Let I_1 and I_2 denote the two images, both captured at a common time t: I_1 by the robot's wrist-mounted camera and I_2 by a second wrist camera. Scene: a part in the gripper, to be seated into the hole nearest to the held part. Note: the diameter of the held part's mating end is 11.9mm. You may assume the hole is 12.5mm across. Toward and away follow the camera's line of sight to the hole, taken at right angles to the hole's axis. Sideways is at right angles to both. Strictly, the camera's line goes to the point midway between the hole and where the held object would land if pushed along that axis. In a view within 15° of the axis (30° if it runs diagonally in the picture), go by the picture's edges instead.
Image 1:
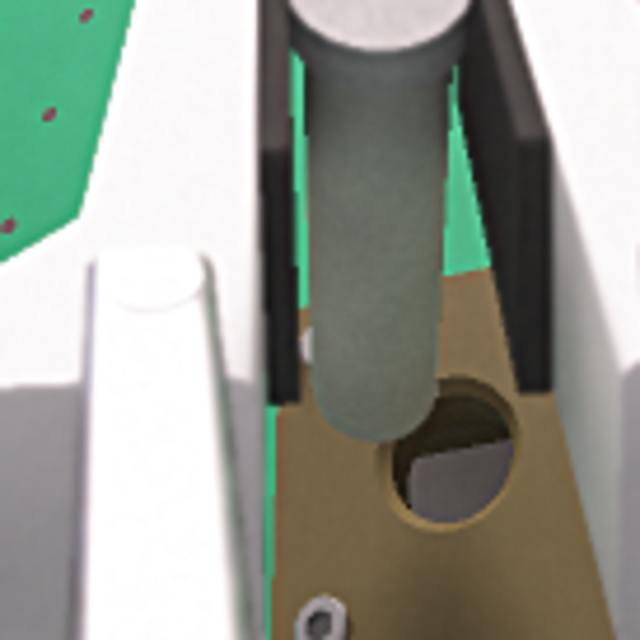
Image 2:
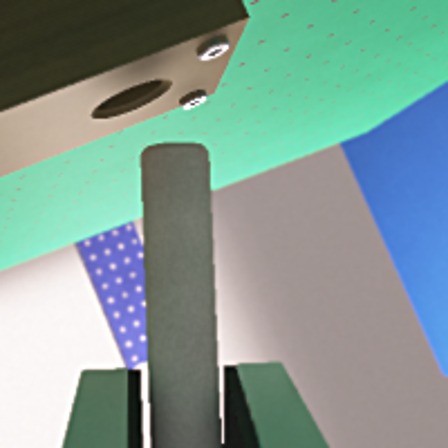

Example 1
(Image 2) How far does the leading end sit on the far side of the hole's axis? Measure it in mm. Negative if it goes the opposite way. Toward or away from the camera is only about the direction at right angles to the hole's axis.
2.4
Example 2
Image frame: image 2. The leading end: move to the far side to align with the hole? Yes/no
No
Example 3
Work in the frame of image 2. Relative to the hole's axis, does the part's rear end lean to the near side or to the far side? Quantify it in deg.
3° to the near side
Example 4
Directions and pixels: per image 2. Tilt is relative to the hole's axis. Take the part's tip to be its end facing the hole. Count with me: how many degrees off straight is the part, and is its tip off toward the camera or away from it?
3 degrees, away from the camera.
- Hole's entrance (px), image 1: (447, 451)
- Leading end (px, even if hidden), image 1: (374, 387)
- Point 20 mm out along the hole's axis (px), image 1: (376, 343)
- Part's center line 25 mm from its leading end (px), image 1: (376, 227)
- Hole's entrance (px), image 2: (131, 99)
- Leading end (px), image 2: (174, 148)
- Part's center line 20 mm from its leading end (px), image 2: (179, 264)
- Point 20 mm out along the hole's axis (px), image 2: (177, 207)
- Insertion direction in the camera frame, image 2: [-0.39, -0.92, 0.10]
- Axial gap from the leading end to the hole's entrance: 10.3 mm
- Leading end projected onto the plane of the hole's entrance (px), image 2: (151, 94)
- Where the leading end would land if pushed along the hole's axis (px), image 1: (410, 440)
